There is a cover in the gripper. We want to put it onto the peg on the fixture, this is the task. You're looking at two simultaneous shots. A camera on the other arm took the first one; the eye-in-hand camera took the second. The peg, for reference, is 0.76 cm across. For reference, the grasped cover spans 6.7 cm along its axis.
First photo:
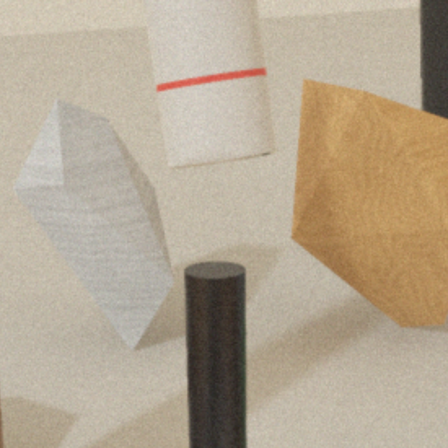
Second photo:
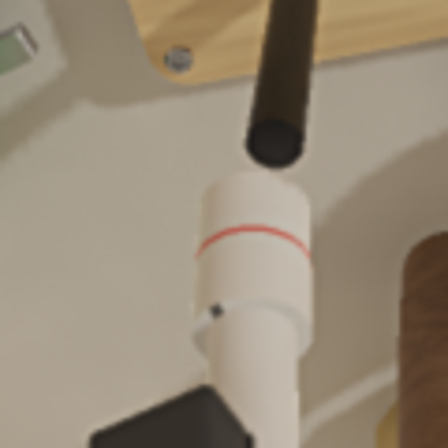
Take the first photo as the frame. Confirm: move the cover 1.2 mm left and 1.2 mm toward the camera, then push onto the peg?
Not yet. Swing the cover's tail end 7° right and 10° toward the camera, pivoting on its leading end. Then make that move, and slide it straight on.
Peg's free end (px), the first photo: (214, 269)
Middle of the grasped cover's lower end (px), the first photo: (222, 161)
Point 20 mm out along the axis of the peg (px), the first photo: (212, 101)
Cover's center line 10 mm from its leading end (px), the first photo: (210, 74)
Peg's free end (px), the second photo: (274, 144)
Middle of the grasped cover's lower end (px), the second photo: (253, 208)
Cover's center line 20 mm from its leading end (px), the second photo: (252, 341)
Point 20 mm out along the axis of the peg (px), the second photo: (261, 238)
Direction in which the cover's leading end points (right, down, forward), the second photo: [0.03, -0.59, 0.81]
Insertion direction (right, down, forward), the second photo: [0.11, -0.41, 0.90]
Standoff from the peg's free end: 12.9 mm
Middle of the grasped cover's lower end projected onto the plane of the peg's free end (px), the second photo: (263, 149)
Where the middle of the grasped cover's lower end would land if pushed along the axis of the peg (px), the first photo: (224, 266)
